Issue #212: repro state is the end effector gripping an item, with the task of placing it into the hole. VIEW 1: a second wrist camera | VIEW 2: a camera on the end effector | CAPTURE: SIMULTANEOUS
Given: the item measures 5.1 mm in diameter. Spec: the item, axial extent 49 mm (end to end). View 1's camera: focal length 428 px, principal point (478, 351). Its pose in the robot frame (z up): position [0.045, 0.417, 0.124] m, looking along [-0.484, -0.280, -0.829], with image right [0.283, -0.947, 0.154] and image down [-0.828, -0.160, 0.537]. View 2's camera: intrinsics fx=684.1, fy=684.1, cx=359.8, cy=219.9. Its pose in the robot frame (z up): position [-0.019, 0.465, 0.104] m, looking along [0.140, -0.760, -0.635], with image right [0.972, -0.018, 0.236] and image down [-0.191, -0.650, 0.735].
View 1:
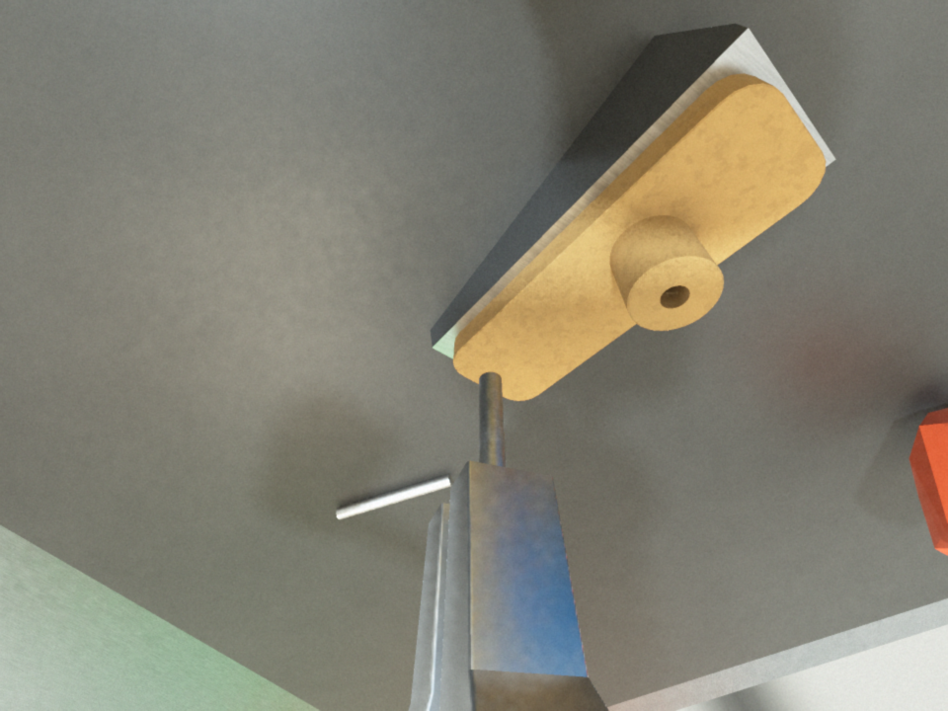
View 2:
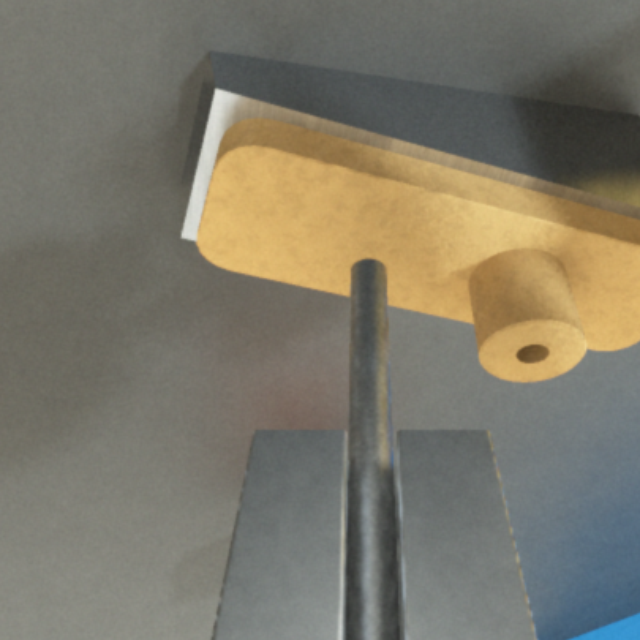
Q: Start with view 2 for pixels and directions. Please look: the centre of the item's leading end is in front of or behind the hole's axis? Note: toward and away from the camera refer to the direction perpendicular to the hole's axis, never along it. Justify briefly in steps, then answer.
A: View 2: tip at (368, 270), hole at (532, 354)
View 1: tip at (490, 379), hole at (674, 297)
Let g be the gap along the axis, d the offset away from view 2's camera, and s the offset to the right in view 2
s ≈ -23.9 mm
In view 2 it looks -15.1 mm out along the axis: 0.83 g + 0.55 d + 0.06 s = -15.1
In view 1 it looks -41.2 mm across the axis (right is positive): 0.7 d + 0.72 s = -41.2
Solving: g = 6.2 mm, d = -34.3 mm
Answer: In front
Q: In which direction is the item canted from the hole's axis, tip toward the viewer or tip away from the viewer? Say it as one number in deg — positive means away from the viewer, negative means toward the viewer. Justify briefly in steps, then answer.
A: Tip at (368, 270)
30 mm back along its center line: (370, 474)
If it were straight, that would be at (371, 474)
The difference has a component of 0.0 px away from the viewer
At about 4.32 px/mm, that's 0.0 / 4.32 = 0.0 mm
Its rear end leans asin(0.0 / 30) = 0° that way
Answer: 0
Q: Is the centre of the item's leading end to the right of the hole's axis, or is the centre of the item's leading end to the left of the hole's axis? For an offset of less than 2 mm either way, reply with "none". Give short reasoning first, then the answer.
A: Tip at (368, 270), hole at (532, 354)
Gap along the axis ≈ 6.3 mm
Pushed straight in, it lands at (368, 238)
Its miss has a component of 146.9 px to the left
Scale that way ≈ 6.16 px/mm
Offset = 146.9 / 6.16 = 23.8 mm
Answer: Left
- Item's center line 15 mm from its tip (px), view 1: (491, 435)
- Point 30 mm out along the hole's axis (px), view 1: (737, 414)
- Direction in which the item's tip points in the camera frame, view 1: [0.00, -0.70, 0.71]
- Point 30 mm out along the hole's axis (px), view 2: (569, 524)
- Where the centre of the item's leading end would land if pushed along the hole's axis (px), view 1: (489, 359)
